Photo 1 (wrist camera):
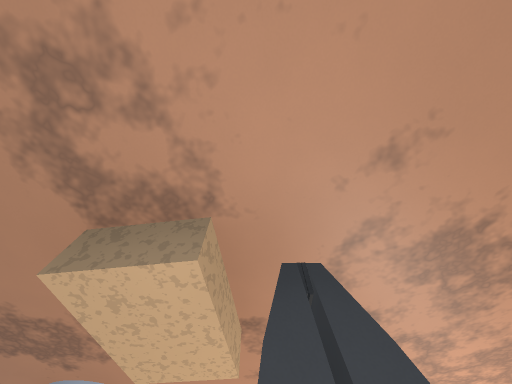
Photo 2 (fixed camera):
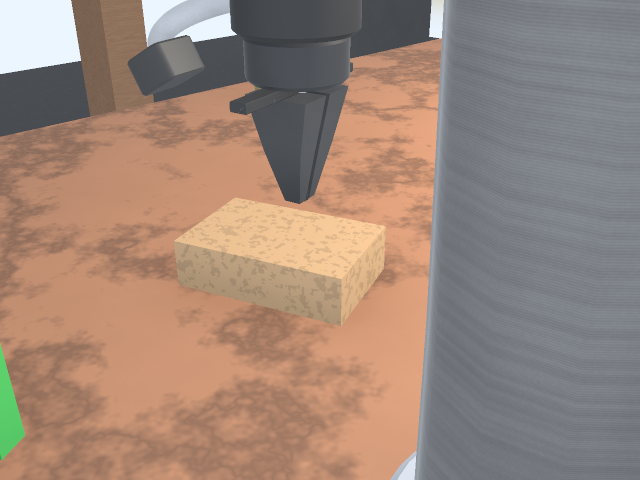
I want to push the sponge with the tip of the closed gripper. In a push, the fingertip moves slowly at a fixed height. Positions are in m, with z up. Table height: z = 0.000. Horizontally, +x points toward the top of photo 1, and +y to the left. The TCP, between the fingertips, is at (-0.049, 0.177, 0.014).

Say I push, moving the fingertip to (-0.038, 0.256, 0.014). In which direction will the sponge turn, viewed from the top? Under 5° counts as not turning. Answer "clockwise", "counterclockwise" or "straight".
counterclockwise

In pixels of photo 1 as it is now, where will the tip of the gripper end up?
(115, 251)

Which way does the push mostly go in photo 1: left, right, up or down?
left

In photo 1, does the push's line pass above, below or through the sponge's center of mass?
Above it

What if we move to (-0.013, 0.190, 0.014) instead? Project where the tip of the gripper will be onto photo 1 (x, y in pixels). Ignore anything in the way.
(272, 201)

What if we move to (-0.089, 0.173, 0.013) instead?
(298, 318)

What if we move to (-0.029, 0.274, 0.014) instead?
(64, 235)

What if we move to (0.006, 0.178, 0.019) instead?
(316, 156)

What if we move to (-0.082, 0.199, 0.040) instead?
(250, 372)

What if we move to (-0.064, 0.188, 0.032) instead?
(277, 329)

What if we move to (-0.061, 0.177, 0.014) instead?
(297, 286)
